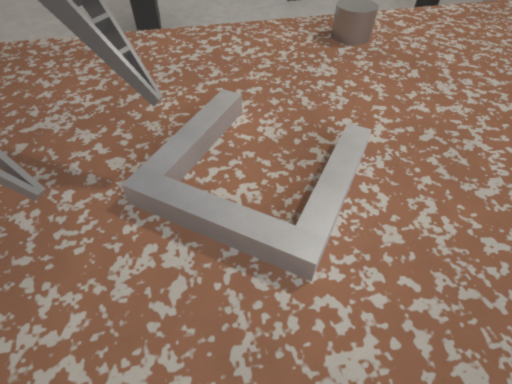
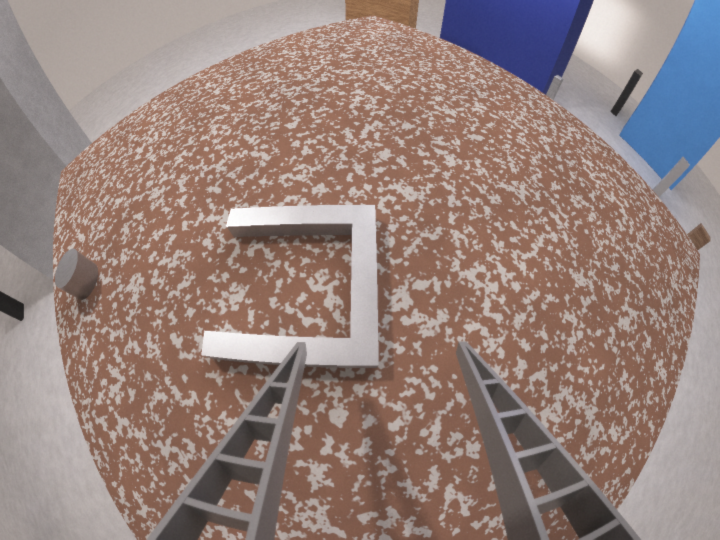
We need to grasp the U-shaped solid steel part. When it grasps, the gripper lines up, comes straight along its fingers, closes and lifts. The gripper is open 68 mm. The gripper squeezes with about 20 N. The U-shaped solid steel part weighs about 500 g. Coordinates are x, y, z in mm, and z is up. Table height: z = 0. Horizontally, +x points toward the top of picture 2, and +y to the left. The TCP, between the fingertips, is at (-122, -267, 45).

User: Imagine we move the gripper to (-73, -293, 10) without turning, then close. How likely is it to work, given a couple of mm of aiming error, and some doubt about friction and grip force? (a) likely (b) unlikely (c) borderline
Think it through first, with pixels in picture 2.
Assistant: Open fingertips: (362, 277) and (468, 277)
Their height above the table: 10 mm
Way in: a finger hits the U-shaped solid steel part at (358, 291).
Answer: b

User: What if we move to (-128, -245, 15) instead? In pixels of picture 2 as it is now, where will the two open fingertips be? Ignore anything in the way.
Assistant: (275, 366) and (400, 369)

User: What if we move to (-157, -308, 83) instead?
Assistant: (418, 439) and (591, 406)

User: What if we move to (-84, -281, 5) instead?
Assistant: (343, 297) and (451, 297)

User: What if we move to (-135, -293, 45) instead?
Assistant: (363, 377) and (508, 368)

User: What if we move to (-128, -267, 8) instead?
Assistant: (317, 368) and (437, 367)

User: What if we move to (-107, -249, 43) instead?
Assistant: (270, 315) and (415, 318)

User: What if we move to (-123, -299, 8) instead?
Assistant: (373, 361) and (486, 356)
